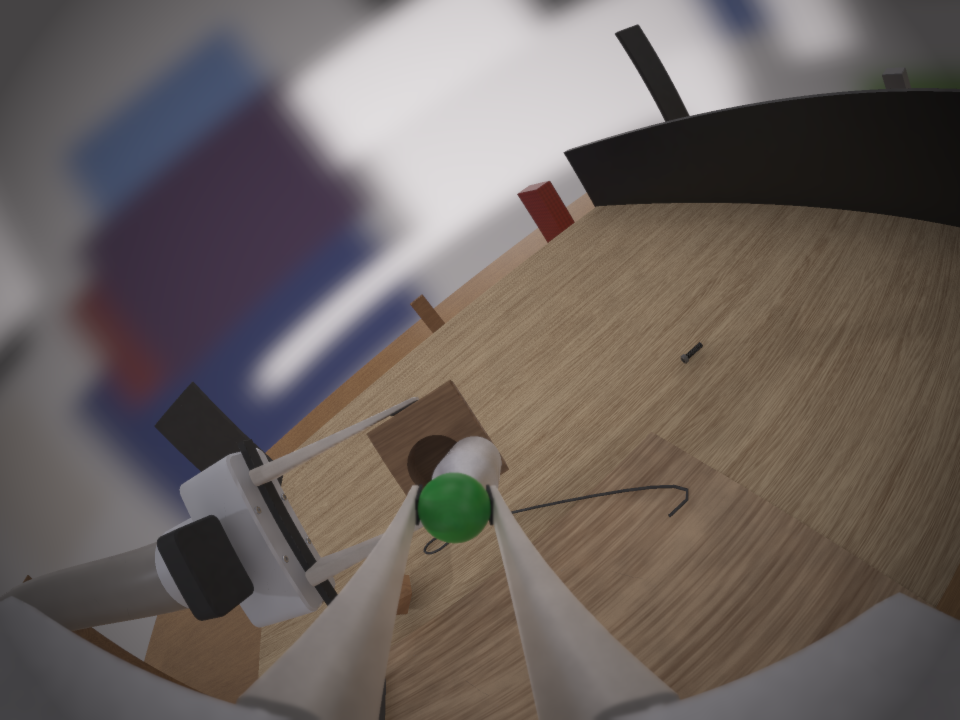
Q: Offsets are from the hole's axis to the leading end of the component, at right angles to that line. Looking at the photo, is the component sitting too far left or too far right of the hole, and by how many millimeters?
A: Too far right, 19.7 mm
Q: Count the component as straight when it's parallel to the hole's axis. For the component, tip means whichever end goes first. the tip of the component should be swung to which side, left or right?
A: left
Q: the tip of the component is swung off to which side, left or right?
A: right
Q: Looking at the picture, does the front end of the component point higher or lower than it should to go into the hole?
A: higher
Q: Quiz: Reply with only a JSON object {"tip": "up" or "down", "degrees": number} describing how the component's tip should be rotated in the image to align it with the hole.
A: {"tip": "down", "degrees": 3.6}
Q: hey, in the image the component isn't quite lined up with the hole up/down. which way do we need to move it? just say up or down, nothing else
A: down
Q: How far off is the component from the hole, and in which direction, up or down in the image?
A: 3.0 mm up
